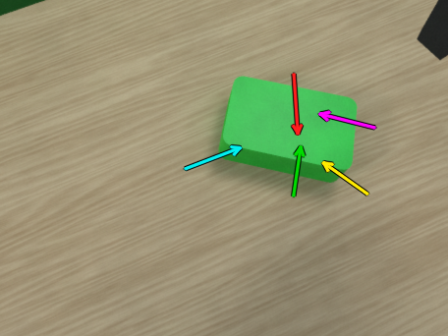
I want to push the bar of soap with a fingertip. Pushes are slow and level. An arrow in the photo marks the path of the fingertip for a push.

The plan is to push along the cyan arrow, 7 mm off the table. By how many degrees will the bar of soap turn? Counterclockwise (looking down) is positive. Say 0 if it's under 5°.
0
